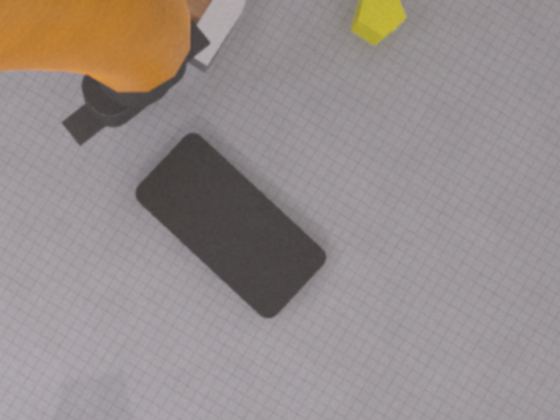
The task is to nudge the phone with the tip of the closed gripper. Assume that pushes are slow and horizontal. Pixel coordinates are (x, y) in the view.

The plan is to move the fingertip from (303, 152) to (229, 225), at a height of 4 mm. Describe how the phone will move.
It slides along with almost no turn.
